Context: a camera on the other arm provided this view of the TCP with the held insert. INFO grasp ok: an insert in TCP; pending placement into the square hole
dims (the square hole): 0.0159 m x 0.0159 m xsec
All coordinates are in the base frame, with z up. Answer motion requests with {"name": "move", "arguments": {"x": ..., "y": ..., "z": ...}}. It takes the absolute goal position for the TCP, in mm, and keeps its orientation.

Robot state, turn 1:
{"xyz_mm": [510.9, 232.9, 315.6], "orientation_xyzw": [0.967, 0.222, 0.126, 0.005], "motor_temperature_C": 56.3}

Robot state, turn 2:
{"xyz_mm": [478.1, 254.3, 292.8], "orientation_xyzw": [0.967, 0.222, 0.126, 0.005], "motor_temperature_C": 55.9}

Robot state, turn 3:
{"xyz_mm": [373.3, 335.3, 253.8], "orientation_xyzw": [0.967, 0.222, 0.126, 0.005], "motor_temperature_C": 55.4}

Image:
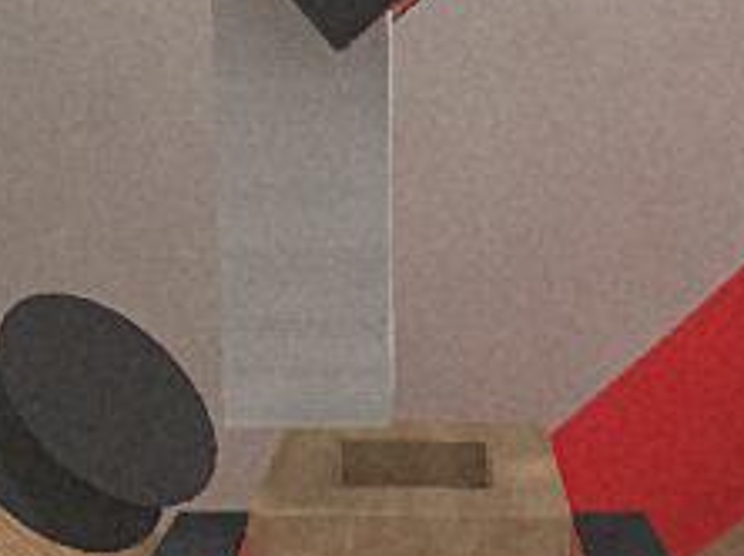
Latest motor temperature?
55.4 C
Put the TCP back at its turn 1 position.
{"name": "move", "arguments": {"x": 510.9, "y": 232.9, "z": 315.6}}
